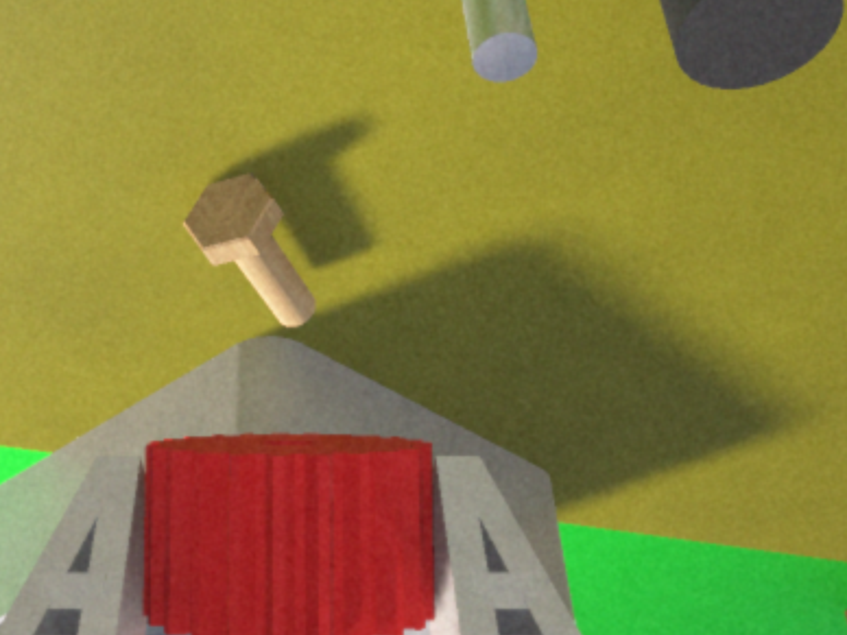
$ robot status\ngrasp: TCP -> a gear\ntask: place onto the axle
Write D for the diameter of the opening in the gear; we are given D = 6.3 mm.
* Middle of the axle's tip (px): [504, 57]
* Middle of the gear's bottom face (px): [289, 442]
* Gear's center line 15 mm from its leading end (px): [289, 586]
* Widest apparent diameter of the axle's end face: 66 px
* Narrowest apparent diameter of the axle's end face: 47 px
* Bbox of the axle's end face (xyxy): [472, 32, 537, 81]
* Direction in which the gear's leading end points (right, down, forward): [0.00, -0.99, 0.12]
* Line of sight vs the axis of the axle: 42°
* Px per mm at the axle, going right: 10.8
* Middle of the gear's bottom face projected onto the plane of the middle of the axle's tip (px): [289, 280]

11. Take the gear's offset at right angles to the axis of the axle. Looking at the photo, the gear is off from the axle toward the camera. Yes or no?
No

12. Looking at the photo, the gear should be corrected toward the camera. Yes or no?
Yes

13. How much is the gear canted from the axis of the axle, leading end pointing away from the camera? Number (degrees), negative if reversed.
-31

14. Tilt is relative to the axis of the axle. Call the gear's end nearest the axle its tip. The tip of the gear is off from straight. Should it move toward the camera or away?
away

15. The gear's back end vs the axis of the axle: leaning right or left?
Left

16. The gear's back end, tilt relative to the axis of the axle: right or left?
Left
